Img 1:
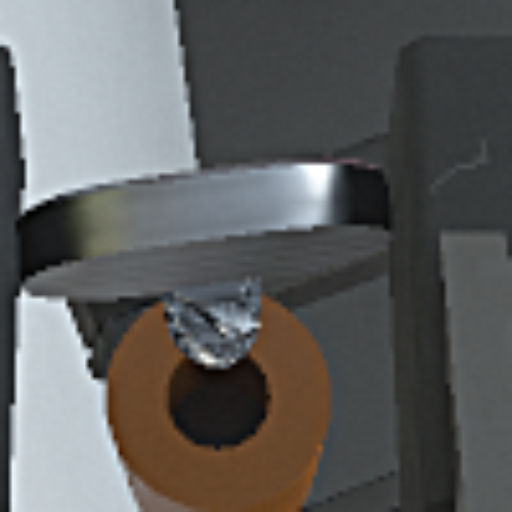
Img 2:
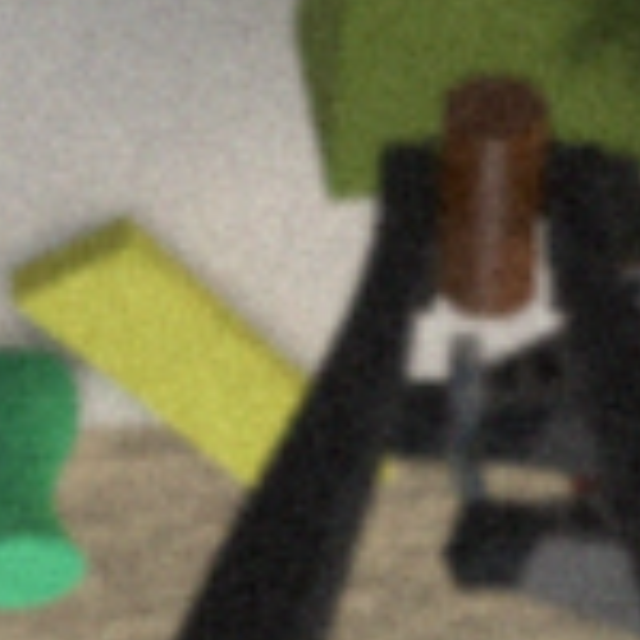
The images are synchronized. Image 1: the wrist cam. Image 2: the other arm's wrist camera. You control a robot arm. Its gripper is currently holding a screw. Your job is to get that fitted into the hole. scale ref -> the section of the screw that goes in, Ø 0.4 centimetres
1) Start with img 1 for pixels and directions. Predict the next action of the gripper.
Shift the screw 2 mm toward the bottom of the picture. Then slide it straight in.
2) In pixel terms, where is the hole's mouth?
(218, 397)
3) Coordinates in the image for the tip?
(214, 321)
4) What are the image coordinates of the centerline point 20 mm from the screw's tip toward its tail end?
(204, 232)
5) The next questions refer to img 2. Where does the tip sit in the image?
(466, 344)
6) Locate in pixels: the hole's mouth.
(487, 285)
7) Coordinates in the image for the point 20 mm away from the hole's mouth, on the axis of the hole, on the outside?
(481, 416)
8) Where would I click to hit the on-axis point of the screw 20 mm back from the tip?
(465, 466)
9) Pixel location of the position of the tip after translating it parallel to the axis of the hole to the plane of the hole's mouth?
(468, 289)
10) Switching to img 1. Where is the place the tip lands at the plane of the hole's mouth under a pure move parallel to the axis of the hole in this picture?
(215, 352)
